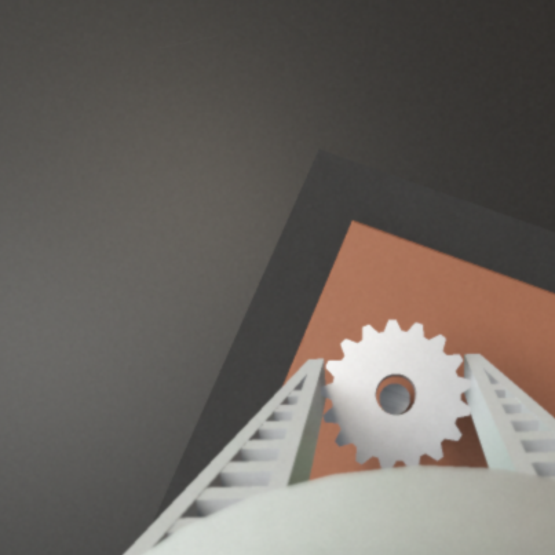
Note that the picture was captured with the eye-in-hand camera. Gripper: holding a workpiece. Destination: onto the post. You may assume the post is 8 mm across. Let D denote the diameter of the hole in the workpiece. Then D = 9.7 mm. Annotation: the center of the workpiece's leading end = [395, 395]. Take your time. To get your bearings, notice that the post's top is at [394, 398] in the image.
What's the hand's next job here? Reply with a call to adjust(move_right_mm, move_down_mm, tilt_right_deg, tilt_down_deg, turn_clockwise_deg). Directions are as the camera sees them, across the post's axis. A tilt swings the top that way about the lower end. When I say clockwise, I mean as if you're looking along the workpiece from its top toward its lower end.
adjust(-0.2, 0.4, 0, 0, 0)

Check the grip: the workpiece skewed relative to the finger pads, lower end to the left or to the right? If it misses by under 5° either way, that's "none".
none
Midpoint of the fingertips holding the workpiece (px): [394, 375]
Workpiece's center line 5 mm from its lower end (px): [395, 394]
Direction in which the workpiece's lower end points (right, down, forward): [0.01, 0.19, 0.98]
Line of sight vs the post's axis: 3°
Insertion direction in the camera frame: [0.01, 0.20, 0.98]
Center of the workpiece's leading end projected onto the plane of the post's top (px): [395, 397]
